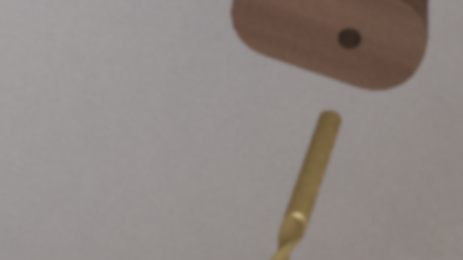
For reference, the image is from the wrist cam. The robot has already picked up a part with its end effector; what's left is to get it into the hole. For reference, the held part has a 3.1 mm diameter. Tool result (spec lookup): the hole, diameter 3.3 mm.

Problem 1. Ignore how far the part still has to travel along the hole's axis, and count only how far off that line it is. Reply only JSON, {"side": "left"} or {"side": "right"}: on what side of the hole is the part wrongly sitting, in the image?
{"side": "left"}
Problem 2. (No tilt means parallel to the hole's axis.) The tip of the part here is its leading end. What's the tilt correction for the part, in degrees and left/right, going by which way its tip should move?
7° left
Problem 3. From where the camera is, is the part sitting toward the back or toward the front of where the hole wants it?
back
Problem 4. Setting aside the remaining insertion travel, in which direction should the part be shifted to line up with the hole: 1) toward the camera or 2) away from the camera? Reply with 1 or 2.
1
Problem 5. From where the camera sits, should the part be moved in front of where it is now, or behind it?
in front
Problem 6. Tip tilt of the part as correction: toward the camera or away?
As correction, the tip should be tilted 7° away from the camera.
